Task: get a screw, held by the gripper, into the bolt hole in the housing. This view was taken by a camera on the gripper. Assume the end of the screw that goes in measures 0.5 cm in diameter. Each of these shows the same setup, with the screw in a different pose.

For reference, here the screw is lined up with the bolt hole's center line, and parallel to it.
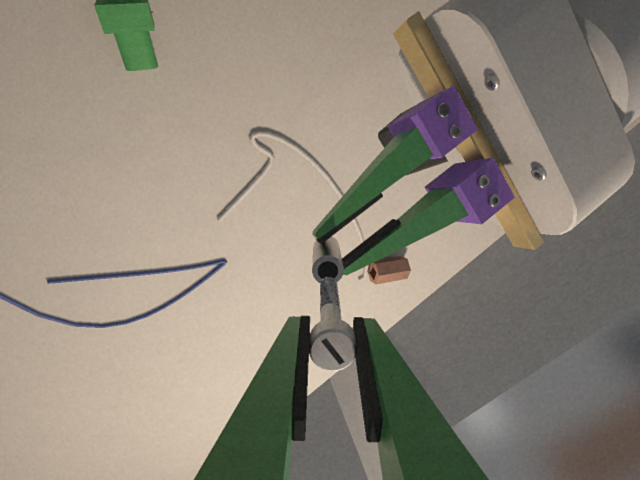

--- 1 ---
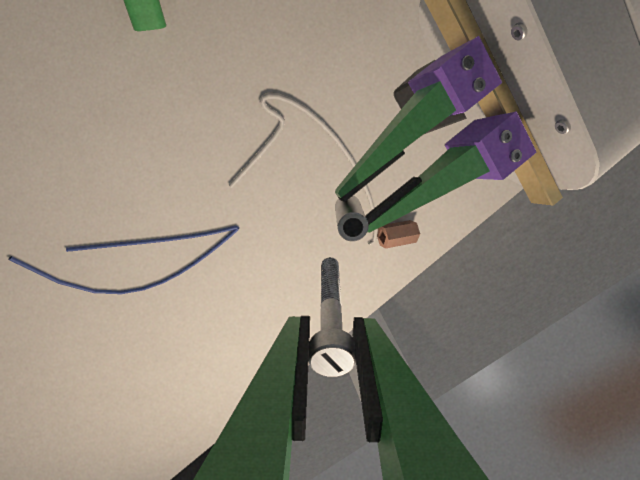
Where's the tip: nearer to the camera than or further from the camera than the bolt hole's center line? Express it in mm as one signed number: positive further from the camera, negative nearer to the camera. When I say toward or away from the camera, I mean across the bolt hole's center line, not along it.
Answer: 3
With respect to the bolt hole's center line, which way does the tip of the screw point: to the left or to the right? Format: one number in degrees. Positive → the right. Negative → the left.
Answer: 2
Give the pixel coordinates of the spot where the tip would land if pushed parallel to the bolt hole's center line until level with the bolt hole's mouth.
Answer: (328, 240)
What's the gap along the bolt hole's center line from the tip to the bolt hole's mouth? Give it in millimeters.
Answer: 19 mm

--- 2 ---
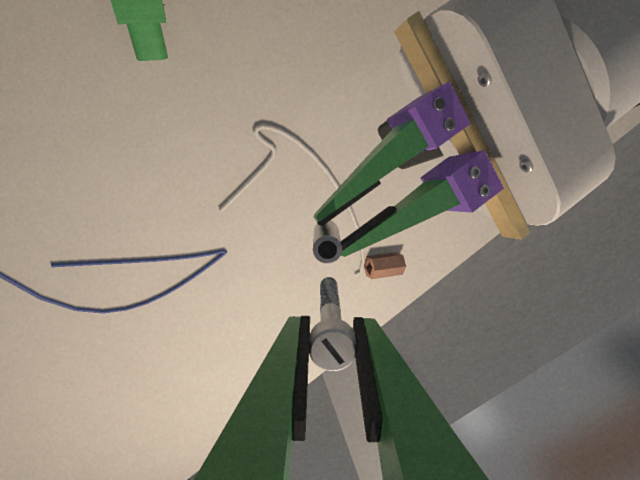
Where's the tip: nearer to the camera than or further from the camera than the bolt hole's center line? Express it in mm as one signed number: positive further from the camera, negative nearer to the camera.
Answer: 4
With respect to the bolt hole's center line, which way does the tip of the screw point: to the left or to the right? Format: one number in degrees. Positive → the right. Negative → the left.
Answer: 0
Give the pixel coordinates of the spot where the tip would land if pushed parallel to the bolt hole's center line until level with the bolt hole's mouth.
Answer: (327, 260)
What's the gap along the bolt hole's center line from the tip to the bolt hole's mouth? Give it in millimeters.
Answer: 20 mm

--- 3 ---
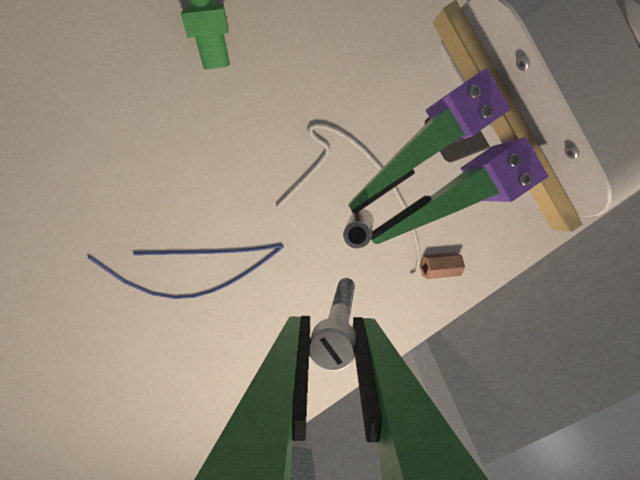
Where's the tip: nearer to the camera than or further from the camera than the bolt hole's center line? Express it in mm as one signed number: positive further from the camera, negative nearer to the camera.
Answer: 7
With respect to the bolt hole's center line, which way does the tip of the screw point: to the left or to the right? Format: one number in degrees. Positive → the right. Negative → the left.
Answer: -1
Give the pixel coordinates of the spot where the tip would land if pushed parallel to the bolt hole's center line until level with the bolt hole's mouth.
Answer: (354, 255)
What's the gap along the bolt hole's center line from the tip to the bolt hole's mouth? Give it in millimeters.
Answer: 28 mm
